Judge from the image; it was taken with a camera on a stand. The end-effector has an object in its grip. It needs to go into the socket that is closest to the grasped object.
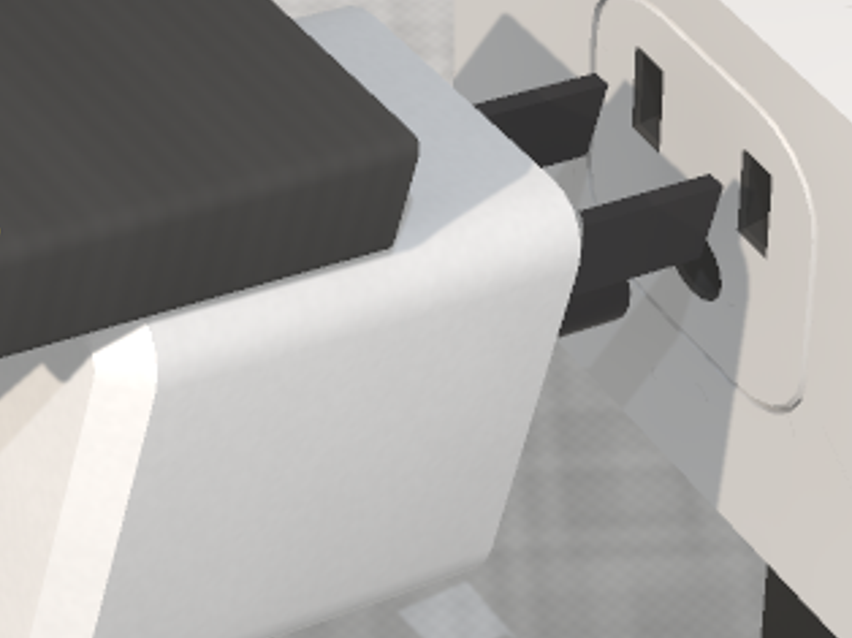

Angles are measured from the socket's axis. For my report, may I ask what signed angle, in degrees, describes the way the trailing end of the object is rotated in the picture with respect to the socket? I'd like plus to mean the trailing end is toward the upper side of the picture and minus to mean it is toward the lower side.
+7°
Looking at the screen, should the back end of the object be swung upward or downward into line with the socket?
downward
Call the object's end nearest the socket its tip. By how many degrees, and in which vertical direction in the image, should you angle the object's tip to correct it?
7° up
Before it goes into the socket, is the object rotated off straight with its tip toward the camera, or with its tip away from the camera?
It's rotated with its tip away from the camera.
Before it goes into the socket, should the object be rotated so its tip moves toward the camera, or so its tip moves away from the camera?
It should be rotated so its tip moves toward the camera.
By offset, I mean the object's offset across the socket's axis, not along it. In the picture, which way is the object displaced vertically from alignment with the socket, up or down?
Up
